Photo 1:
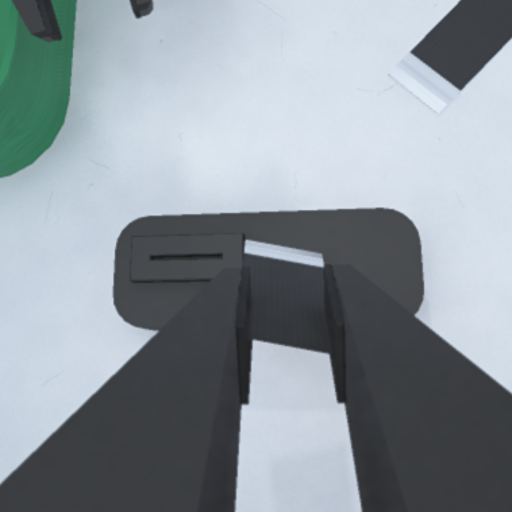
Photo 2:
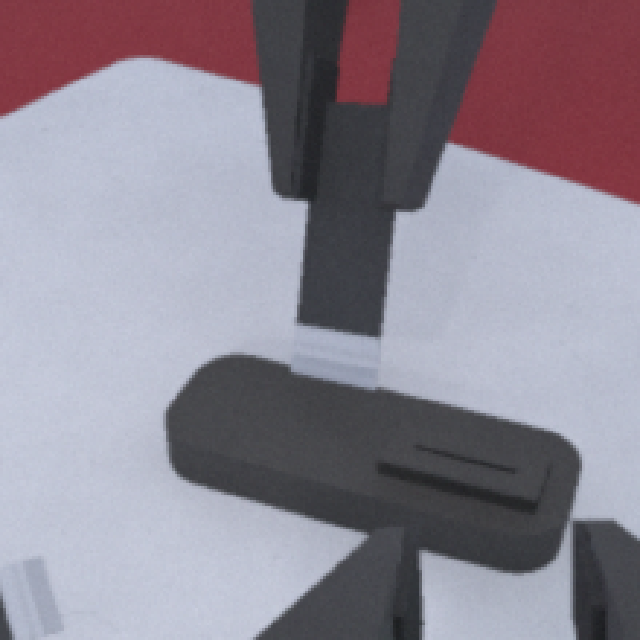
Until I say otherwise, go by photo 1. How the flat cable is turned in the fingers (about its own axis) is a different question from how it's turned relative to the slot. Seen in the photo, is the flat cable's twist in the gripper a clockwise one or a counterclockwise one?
It's a clockwise twist.

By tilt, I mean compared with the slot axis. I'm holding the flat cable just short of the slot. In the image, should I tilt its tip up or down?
Down

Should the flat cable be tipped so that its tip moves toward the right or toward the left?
Its tip should move toward the right.

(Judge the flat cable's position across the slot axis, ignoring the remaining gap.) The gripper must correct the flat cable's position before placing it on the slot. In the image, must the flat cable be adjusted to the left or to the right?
To the left

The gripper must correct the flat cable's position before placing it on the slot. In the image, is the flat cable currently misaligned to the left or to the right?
To the right

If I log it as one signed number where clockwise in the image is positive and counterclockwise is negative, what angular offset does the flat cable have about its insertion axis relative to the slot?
13°
